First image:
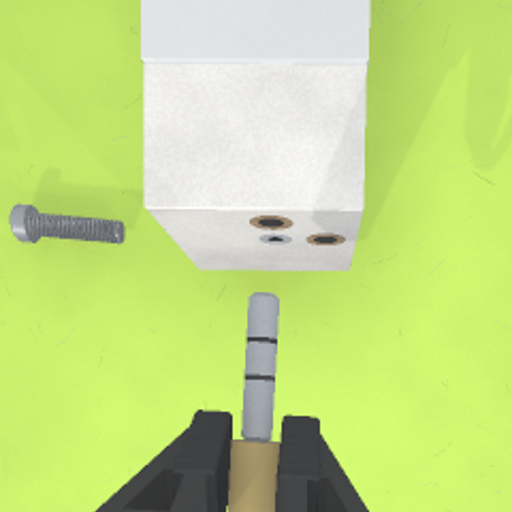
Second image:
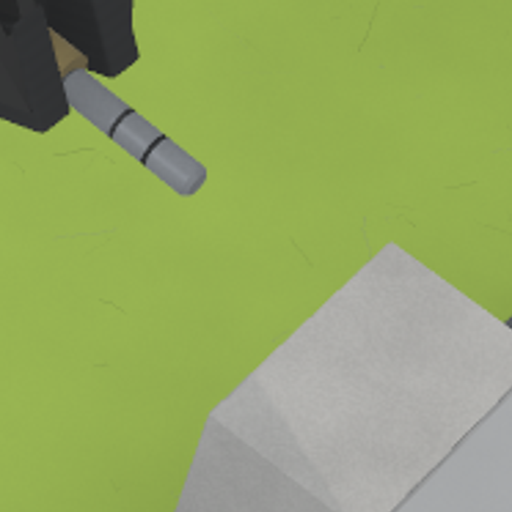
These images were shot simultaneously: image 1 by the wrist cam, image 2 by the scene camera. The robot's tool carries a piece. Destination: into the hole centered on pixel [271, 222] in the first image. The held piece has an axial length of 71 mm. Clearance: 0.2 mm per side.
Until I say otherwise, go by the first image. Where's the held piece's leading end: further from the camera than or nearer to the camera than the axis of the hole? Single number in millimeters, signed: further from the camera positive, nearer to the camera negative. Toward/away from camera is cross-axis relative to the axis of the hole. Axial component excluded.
-30.7

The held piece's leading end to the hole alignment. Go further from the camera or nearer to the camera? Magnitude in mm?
30.7 mm further

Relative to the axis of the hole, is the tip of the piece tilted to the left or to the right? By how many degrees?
3° right

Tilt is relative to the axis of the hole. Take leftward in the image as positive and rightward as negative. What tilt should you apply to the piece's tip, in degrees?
3°
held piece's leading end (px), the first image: (264, 294)
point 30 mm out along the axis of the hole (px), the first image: (270, 341)
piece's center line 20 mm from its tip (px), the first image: (259, 392)
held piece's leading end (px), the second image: (197, 184)
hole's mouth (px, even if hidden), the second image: (277, 367)
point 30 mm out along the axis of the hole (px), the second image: (144, 265)
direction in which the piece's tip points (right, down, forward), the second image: [0.70, 0.59, -0.40]
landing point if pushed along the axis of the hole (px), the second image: (310, 269)
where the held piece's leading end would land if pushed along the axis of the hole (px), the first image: (265, 172)
